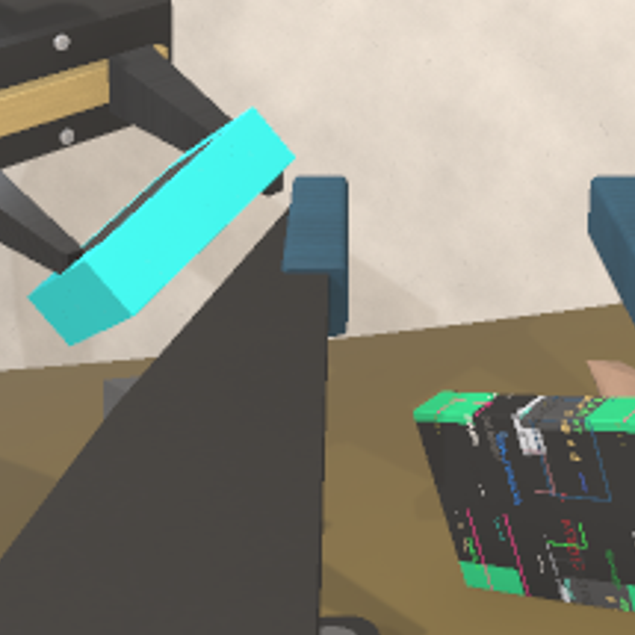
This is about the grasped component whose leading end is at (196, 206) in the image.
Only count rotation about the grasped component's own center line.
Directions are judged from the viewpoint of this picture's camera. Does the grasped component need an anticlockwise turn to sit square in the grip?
No

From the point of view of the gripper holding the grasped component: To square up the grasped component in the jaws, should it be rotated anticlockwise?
Yes
